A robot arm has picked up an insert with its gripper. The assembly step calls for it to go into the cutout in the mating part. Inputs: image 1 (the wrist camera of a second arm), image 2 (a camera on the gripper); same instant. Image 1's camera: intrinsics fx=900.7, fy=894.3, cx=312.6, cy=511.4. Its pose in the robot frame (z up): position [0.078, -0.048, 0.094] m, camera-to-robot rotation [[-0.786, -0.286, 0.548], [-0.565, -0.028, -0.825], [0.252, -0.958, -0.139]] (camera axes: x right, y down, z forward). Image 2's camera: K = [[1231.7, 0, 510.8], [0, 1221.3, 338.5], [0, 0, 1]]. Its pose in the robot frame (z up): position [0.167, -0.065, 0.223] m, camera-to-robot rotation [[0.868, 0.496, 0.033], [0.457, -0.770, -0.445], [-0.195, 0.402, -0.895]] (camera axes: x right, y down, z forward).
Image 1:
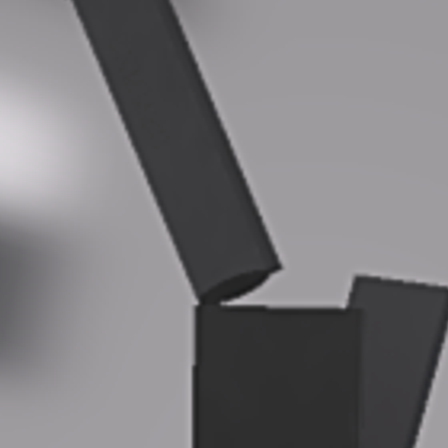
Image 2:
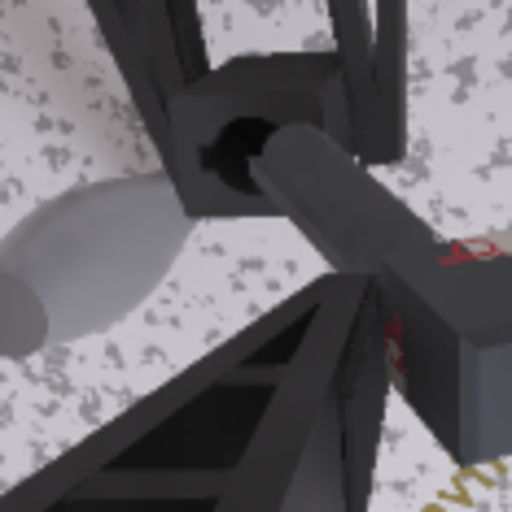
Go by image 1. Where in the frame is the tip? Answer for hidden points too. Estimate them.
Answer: [234, 288]
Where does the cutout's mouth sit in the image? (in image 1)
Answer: [285, 309]
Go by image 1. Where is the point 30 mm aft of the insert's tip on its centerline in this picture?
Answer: [123, 22]
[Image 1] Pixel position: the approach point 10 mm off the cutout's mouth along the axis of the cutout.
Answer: [287, 207]
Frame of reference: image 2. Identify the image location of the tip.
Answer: [297, 159]
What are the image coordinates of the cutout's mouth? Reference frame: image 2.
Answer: [251, 156]
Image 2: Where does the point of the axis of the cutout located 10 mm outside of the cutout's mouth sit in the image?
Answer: [234, 176]
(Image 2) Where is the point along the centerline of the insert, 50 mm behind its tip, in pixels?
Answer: [504, 361]
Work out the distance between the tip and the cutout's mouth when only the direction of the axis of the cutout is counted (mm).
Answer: 2 mm
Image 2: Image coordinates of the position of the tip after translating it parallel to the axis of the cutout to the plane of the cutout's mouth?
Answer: [300, 155]
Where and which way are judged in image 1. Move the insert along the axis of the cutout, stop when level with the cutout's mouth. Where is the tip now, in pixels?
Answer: [234, 308]
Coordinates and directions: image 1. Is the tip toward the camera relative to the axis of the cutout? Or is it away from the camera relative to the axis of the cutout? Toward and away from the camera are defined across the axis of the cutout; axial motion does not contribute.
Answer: away
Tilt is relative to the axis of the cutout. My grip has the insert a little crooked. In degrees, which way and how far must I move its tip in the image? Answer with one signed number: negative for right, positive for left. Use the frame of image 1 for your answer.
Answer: 23°
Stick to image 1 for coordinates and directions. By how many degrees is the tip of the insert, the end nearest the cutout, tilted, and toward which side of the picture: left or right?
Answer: 23° to the right
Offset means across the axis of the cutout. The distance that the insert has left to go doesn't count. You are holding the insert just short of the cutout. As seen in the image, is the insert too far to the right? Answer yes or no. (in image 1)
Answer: No
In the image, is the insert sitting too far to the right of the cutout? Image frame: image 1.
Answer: No
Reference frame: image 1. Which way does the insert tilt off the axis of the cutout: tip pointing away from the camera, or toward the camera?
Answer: toward
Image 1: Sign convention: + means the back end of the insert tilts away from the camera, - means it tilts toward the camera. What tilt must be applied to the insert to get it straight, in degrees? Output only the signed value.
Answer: -13
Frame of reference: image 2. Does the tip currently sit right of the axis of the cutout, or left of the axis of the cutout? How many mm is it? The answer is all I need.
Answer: right, 5 mm
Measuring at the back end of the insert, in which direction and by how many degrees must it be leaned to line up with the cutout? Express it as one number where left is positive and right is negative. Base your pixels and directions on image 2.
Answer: +25°
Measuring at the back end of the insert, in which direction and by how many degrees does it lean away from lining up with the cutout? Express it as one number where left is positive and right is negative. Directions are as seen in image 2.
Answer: -25°
